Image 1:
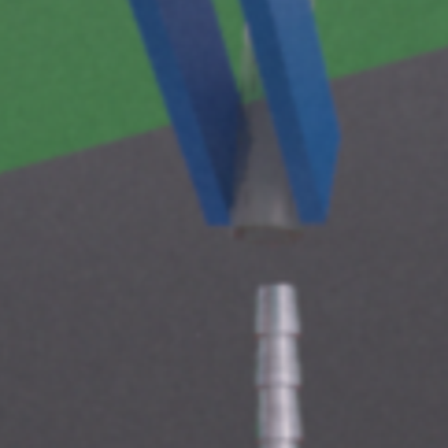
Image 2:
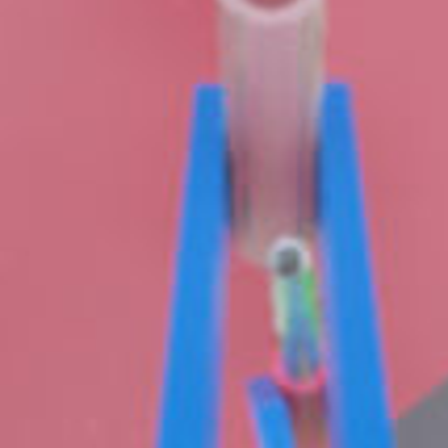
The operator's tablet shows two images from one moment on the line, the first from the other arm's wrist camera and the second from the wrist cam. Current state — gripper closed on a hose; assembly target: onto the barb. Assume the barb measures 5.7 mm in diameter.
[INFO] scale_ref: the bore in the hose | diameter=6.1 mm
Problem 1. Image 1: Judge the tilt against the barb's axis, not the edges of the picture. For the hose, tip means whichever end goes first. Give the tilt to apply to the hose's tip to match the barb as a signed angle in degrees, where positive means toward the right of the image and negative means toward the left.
+4°
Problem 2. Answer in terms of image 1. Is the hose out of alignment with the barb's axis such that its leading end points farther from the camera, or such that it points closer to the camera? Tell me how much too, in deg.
Closer, 1°
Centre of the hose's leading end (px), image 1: [266, 236]
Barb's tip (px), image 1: [276, 289]
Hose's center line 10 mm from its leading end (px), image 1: [270, 161]
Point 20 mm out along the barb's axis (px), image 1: [274, 137]
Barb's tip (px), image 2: [288, 258]
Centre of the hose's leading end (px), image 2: [273, 227]
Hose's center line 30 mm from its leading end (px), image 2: [272, 48]
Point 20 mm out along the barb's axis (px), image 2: [276, 157]
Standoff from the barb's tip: 6.9 mm
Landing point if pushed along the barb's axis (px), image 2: [277, 259]
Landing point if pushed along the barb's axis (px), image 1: [267, 289]
